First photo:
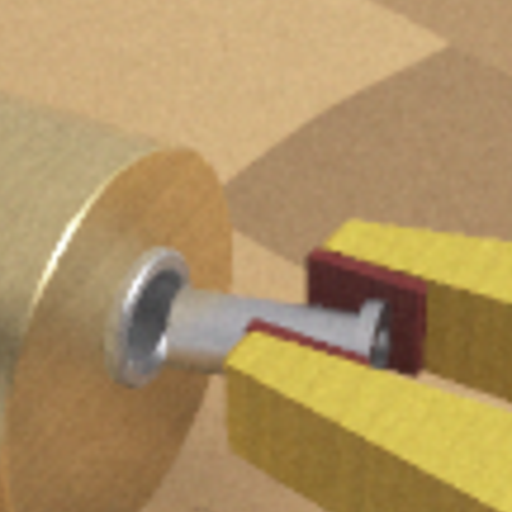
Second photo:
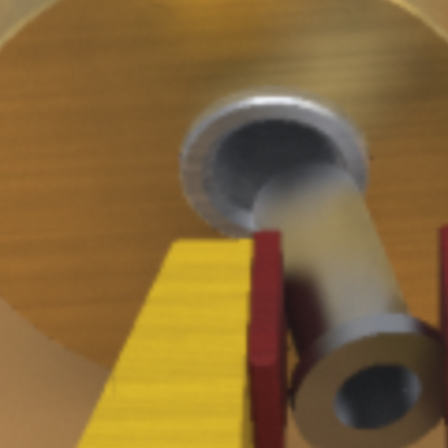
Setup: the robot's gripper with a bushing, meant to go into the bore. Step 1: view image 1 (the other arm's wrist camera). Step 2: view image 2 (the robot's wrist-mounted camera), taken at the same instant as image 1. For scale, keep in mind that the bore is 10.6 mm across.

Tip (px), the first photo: [178, 328]
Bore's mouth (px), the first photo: [156, 321]
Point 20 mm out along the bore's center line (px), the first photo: [313, 375]
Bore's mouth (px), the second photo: [274, 176]
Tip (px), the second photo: [306, 206]
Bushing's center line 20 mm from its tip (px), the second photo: [365, 365]
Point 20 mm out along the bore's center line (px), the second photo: [268, 342]
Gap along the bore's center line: 1.2 mm
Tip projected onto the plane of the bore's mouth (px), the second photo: [306, 197]
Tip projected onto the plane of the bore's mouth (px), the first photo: [169, 324]

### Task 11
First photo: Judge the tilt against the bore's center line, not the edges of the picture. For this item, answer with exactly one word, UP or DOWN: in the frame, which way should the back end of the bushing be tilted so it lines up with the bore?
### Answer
DOWN

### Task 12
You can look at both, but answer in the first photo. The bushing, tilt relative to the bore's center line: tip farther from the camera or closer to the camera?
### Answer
Closer

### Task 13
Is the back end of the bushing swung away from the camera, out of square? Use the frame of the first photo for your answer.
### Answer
Yes

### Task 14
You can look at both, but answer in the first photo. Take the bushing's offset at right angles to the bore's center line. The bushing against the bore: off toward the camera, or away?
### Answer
away

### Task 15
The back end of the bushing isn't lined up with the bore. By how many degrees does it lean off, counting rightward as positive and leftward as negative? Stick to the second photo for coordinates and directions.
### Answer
+13°

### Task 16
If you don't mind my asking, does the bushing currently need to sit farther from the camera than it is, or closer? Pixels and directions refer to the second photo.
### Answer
closer

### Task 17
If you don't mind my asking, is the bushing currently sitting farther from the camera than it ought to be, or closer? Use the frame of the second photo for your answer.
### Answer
farther
